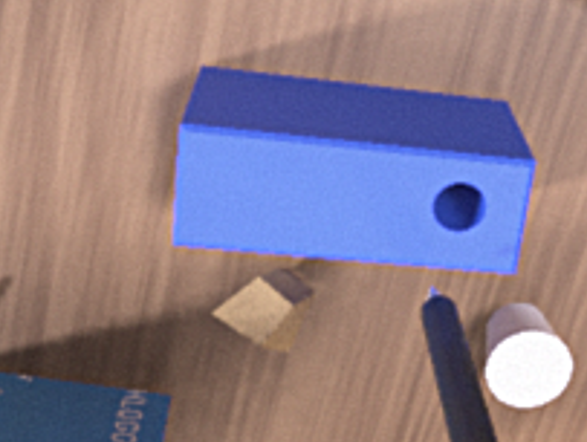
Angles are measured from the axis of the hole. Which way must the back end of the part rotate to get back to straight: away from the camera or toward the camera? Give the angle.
Away from the camera, 3°
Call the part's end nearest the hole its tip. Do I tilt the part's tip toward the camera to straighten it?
Yes.
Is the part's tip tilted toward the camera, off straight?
No.
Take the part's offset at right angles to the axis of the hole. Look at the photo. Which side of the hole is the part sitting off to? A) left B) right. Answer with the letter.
A
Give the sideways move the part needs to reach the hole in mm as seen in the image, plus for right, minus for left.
+9 mm
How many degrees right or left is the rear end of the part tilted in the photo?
2° right.
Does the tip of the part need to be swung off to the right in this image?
Yes.
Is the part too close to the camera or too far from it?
Too far
